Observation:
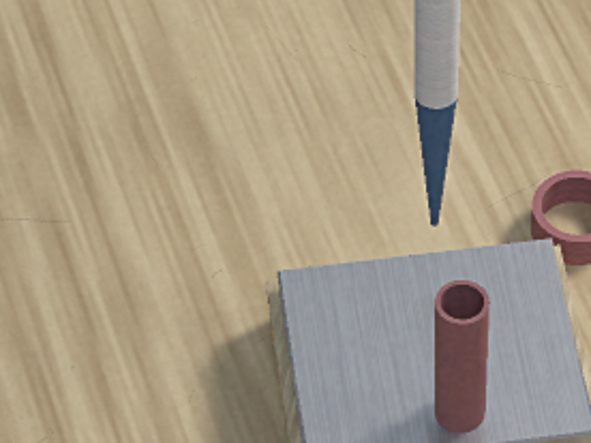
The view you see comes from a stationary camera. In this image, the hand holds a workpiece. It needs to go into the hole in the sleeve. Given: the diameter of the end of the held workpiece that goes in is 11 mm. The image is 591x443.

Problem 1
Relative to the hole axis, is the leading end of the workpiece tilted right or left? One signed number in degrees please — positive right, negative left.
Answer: -0.3
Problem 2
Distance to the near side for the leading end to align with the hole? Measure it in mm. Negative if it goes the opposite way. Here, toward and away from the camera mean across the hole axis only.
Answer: 5.1
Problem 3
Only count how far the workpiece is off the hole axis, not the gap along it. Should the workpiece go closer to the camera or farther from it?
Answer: Closer
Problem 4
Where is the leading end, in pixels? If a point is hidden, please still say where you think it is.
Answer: (434, 223)
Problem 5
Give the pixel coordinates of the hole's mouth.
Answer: (462, 301)
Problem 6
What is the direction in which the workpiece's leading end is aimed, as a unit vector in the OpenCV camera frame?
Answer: [-0.03, 0.49, 0.87]
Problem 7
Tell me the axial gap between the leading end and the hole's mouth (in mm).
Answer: 28.5 mm
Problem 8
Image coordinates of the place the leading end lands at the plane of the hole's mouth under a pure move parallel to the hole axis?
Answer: (434, 287)
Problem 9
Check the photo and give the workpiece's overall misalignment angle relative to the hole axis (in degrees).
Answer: 0.5 degrees
